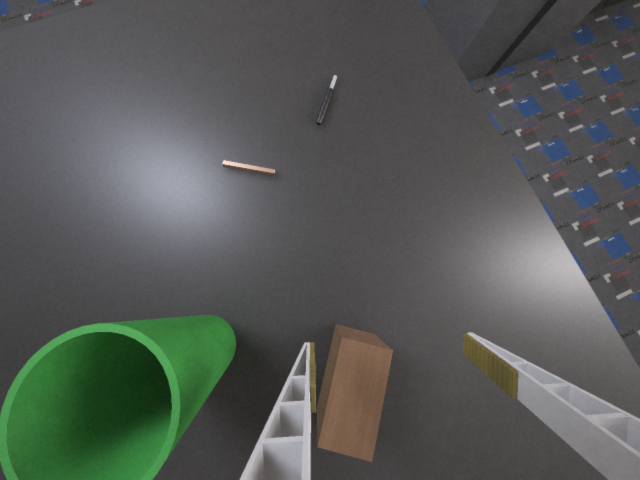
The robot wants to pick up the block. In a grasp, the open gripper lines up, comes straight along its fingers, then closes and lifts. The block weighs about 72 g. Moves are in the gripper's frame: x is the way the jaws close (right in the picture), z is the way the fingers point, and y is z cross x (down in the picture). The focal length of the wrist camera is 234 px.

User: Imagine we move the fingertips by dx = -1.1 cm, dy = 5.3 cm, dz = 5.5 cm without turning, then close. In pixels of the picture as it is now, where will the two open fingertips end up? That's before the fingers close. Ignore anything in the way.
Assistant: (303, 377) and (404, 370)

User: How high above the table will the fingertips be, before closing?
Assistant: 1.9 cm

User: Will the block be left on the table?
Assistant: No

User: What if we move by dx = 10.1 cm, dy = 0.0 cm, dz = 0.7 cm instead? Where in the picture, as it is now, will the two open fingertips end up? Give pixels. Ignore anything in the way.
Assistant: (491, 335) and (625, 326)

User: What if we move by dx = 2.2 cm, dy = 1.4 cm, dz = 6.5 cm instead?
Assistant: (341, 321) and (437, 316)

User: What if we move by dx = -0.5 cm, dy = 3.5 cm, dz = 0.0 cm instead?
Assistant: (308, 414) and (452, 404)

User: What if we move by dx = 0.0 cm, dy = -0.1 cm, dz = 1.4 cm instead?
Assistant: (314, 338) and (447, 330)
